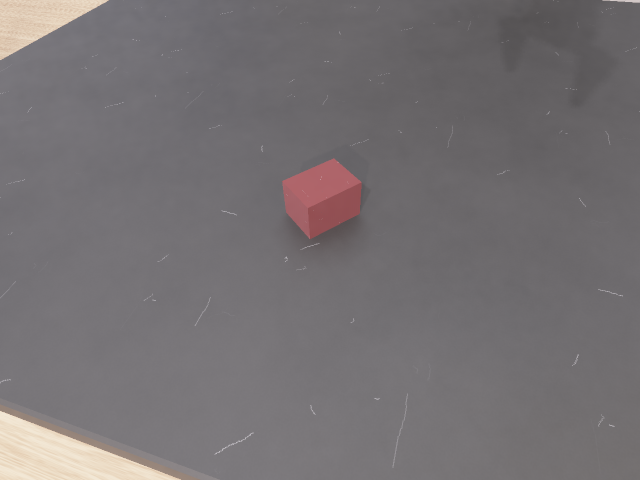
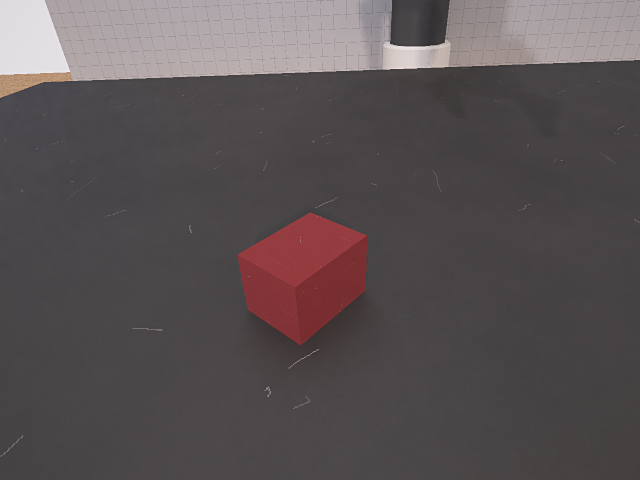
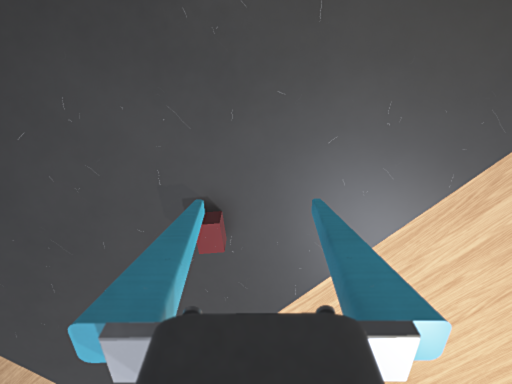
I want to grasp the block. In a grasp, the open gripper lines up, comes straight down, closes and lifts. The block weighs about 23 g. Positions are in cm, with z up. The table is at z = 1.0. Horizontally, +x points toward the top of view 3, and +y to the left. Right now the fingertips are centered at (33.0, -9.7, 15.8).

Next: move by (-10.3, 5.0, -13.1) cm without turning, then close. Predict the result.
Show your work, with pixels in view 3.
Open fingertips: (183, 231) and (237, 230)
Their height above the table: 1.7 cm
Way in: clear.
The fingers overlap it by 0.8 cm from their tips.
Width at the pads: 2.7 cm
Once gripped, the pads press on it head-on.
Weight: about 23 g
Center of mass: (210, 232), 0.5 cm horizontally from the middle of where it's gripped
The pads can hold that.
Answer: It's held firmly, and lifts cleanly.

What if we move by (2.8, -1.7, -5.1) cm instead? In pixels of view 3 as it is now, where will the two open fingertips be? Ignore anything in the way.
(239, 131) and (329, 130)

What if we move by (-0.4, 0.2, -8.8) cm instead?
(218, 157) and (291, 157)
